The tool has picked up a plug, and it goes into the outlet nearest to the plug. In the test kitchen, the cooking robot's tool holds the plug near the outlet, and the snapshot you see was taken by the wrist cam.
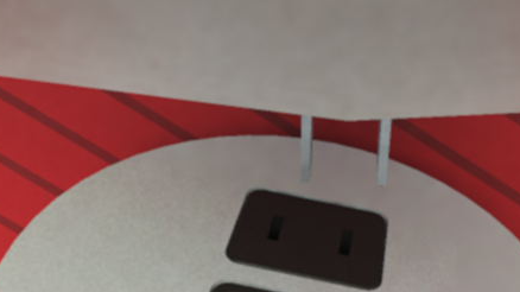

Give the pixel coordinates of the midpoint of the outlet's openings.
(310, 235)
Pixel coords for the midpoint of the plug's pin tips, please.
(343, 172)
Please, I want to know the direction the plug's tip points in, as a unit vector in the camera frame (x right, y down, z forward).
[-0.05, 0.87, 0.49]
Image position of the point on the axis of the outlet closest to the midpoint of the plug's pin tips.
(323, 167)
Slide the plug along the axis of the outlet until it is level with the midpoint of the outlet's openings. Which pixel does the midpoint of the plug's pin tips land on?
(330, 240)
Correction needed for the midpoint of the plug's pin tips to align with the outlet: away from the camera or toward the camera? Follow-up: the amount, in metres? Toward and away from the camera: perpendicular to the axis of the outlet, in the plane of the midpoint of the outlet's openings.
0.000 m
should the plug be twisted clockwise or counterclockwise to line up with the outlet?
clockwise
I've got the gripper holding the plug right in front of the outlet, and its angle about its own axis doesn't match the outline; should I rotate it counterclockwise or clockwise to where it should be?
Rotate it 5° clockwise.
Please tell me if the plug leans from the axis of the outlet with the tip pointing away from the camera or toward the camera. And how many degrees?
away, 6°
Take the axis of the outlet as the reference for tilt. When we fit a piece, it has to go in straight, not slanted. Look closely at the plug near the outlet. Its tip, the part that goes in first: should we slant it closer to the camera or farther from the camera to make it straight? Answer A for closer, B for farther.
A
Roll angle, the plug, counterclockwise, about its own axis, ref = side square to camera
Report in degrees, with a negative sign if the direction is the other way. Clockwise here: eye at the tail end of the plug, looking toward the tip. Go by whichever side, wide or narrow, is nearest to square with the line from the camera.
0
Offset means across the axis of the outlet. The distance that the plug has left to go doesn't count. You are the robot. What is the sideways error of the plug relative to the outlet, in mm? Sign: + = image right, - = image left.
+4 mm
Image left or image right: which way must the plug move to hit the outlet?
Image left
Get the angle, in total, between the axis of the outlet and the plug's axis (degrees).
9°
